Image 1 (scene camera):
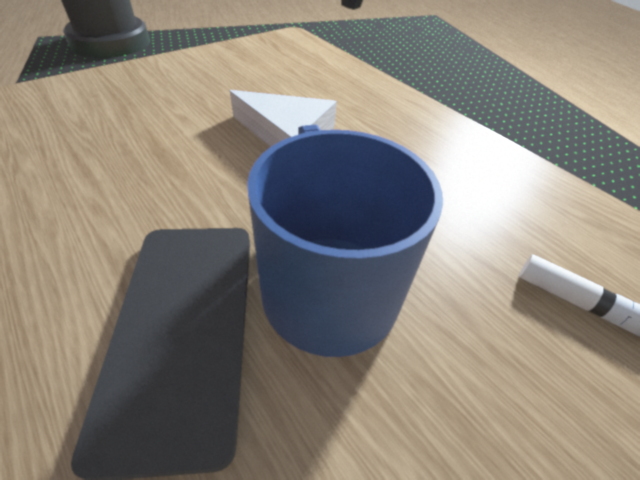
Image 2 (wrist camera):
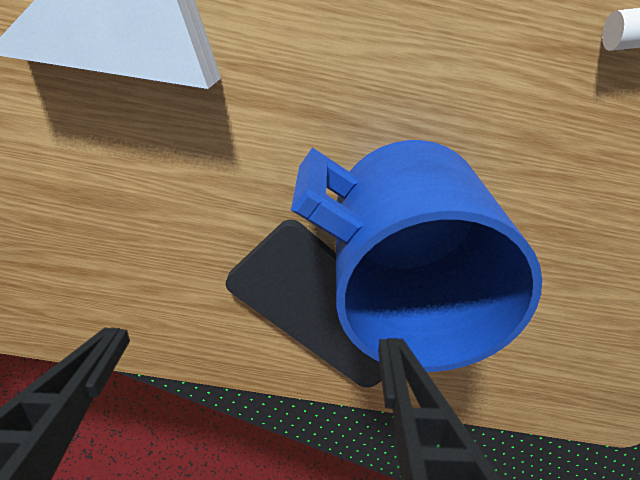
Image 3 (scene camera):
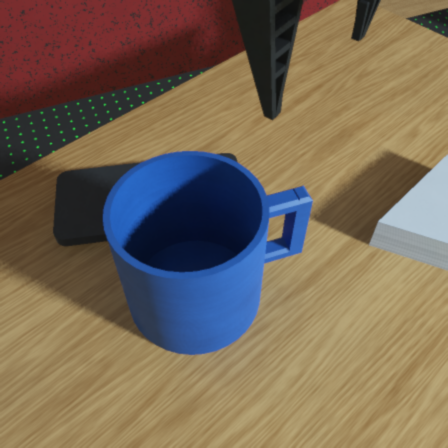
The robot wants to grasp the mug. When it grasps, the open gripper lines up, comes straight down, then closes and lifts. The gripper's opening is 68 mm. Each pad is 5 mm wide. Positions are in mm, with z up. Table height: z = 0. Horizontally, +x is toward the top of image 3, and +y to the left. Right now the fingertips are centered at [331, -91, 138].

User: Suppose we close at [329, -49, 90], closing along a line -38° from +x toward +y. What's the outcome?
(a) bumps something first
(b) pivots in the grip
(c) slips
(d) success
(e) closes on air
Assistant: e
